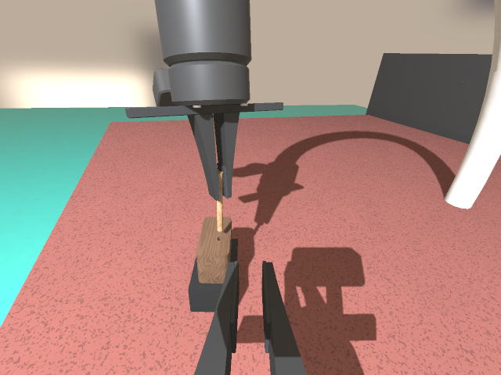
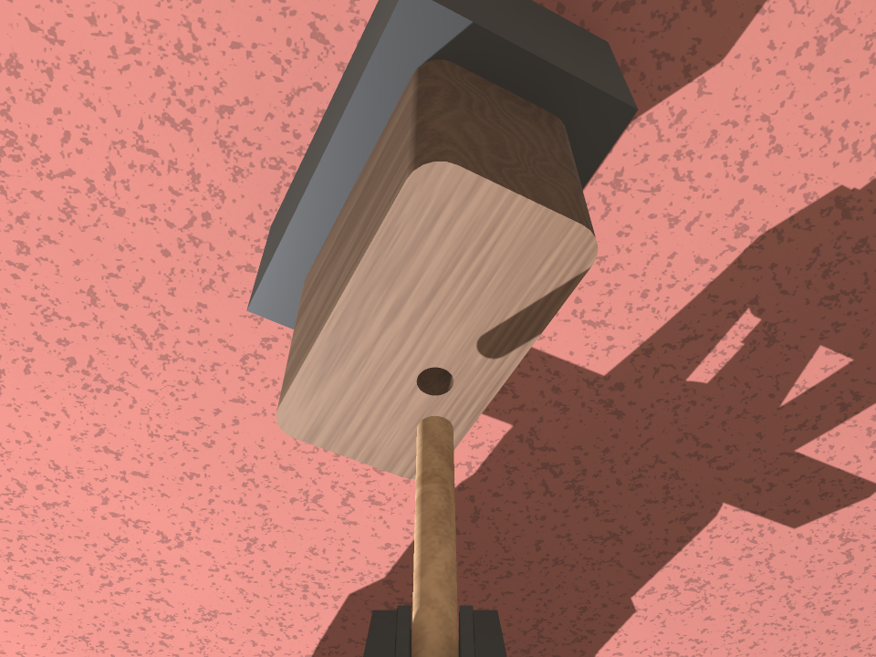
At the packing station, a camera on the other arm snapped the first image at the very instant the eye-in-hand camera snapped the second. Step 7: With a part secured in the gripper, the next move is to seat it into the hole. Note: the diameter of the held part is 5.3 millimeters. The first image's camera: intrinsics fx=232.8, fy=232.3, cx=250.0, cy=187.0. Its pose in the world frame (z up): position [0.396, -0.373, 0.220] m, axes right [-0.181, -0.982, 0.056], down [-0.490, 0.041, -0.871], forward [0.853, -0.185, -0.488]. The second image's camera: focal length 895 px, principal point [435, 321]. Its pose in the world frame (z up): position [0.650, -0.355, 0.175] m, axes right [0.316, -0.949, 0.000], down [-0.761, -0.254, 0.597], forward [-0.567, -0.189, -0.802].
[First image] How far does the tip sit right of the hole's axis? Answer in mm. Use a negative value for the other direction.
0.0

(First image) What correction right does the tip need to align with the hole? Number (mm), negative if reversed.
0.0

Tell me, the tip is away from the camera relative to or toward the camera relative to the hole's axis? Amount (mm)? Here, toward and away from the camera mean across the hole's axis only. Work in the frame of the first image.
0.0 mm
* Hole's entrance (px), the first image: [220, 238]
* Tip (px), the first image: [220, 229]
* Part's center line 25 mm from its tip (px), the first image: [219, 207]
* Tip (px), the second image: [435, 429]
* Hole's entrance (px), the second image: [435, 381]
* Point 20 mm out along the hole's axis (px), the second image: [435, 476]
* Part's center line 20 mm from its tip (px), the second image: [435, 538]
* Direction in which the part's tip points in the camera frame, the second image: [0.00, -0.60, 0.80]
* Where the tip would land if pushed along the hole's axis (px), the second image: [435, 381]
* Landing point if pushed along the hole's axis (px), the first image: [220, 238]
